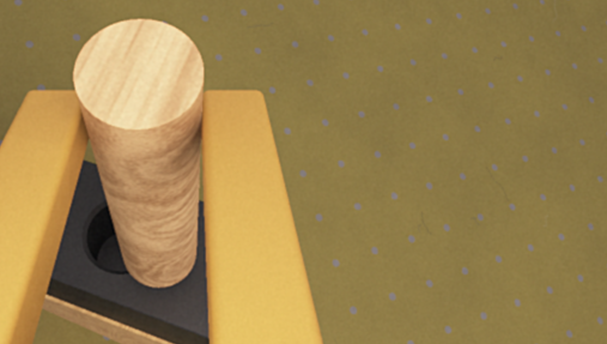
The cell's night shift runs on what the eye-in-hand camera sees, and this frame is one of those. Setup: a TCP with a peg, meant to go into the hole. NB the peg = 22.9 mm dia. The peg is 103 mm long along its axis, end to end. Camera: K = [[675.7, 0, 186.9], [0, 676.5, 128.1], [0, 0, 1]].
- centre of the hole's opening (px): [122, 234]
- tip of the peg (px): [159, 250]
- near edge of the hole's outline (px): [128, 269]
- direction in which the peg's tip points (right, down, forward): [0.00, 0.47, 0.89]
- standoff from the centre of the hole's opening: 6.8 mm
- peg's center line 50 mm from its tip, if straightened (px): [152, 188]
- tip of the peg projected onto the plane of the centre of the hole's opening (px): [160, 257]

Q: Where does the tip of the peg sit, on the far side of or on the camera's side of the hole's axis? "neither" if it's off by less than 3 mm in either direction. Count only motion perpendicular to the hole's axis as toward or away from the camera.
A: camera's side

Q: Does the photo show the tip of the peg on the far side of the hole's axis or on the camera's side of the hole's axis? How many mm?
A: camera's side, 10.2 mm
